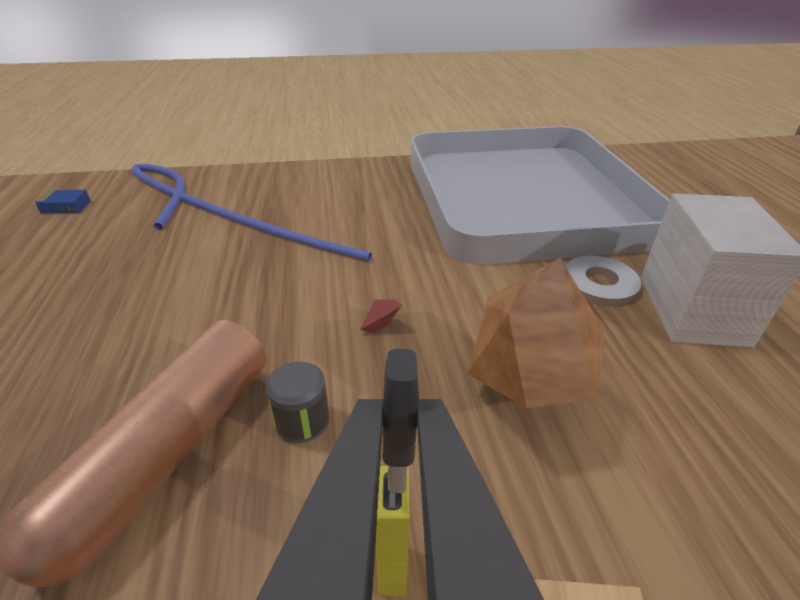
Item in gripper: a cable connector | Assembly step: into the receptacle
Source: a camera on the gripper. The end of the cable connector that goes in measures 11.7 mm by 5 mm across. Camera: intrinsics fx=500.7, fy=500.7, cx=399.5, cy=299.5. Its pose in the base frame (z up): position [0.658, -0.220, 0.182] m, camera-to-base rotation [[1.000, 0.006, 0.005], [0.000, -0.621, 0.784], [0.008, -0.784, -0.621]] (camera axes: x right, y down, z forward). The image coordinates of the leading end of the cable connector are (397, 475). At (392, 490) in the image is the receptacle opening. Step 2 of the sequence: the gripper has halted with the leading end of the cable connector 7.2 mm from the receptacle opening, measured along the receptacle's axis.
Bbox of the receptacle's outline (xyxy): [382, 471, 402, 510]
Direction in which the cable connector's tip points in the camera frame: [-0.03, 0.85, 0.52]
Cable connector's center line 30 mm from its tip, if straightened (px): (397, 404)
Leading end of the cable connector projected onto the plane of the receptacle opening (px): (396, 490)
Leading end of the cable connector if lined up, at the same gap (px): (392, 476)

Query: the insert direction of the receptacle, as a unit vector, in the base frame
[0.00, 0.00, -1.00]

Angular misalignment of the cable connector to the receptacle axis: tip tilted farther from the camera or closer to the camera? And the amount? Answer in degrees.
Closer, 7 deg

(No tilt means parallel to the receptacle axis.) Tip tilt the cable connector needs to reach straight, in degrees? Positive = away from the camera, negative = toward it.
+7°

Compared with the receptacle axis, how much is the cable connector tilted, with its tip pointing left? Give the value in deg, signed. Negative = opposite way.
1

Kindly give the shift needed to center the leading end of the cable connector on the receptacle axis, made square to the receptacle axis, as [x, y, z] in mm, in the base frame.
[-1.3, -0.1, 0.0]

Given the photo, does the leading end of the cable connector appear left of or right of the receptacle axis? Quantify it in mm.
Right, 1.3 mm

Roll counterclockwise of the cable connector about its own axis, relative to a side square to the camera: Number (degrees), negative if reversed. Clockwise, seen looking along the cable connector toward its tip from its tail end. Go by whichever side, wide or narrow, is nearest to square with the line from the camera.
2

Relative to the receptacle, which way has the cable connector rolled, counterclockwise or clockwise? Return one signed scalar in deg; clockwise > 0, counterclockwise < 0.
0

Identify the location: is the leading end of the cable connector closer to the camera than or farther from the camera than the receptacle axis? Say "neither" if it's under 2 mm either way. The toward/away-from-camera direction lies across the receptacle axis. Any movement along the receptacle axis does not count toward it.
neither
